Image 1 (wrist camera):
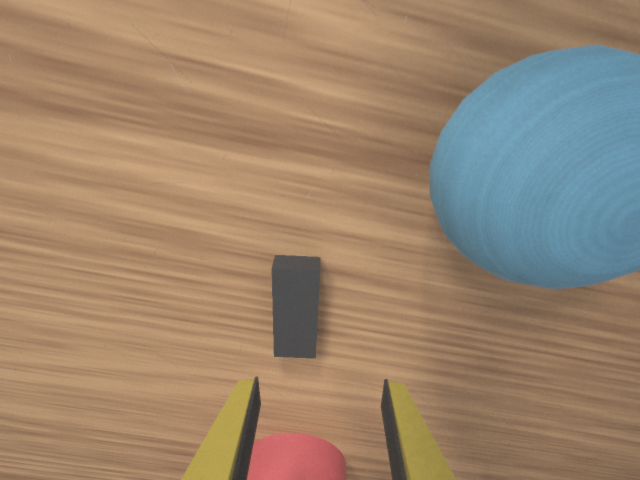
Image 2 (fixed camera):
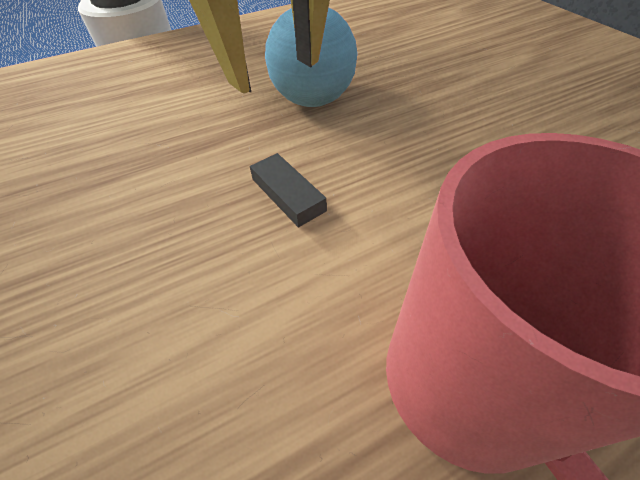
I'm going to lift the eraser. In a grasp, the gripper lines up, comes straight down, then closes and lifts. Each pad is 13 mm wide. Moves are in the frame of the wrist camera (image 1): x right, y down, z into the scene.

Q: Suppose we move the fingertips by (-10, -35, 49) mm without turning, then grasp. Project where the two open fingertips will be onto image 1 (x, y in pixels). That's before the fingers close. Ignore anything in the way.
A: (256, 264) and (339, 266)

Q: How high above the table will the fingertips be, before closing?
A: 8 mm

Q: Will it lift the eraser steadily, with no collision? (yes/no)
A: yes

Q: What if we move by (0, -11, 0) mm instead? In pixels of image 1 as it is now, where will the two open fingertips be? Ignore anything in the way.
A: (259, 353) and (382, 355)

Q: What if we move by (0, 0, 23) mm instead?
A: (270, 363) and (371, 365)

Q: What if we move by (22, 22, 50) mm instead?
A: (326, 389) and (409, 390)

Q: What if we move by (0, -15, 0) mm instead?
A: (259, 342) and (382, 344)
